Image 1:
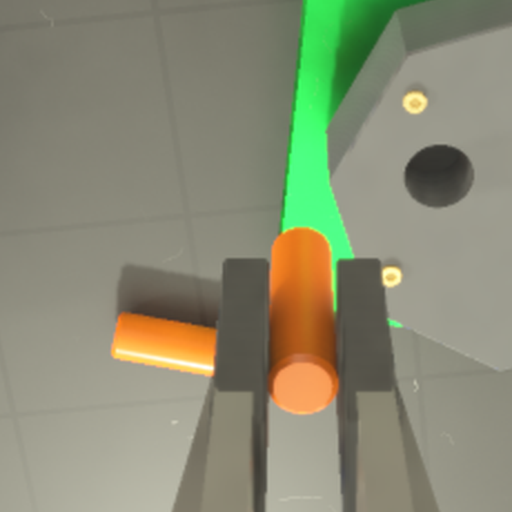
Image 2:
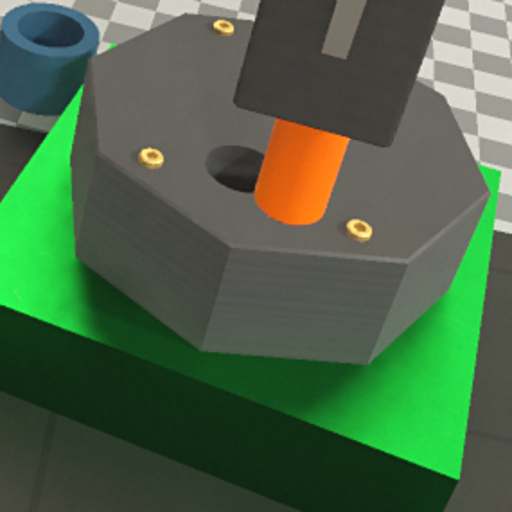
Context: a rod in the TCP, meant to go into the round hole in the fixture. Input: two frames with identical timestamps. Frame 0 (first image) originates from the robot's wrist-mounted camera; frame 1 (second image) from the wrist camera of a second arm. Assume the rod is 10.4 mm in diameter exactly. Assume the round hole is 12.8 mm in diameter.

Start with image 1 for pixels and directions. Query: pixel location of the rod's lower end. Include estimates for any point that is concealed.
(301, 250)

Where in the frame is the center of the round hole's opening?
(439, 176)

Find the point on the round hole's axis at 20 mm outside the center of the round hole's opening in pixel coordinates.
(451, 229)

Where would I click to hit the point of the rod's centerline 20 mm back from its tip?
(302, 313)

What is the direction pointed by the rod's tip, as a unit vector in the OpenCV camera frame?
[0.00, -0.35, 0.94]

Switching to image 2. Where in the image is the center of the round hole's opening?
(242, 168)

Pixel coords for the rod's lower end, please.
(287, 205)

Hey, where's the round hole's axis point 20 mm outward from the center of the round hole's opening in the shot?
(270, 71)

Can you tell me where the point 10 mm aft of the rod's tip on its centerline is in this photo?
(305, 151)

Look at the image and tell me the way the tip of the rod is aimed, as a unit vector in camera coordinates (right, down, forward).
[-0.14, 0.81, 0.56]

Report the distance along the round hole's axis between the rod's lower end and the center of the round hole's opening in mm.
14 mm

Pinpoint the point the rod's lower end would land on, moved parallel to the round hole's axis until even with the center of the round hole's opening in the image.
(264, 277)

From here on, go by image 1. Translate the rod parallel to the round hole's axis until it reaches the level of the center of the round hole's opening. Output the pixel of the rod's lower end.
(300, 212)

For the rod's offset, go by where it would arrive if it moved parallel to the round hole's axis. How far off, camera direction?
4 mm too far from the camera.

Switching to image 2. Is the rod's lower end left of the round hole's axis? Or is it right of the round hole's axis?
Right

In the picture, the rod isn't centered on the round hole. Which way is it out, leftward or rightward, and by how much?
Rightward, 8 mm
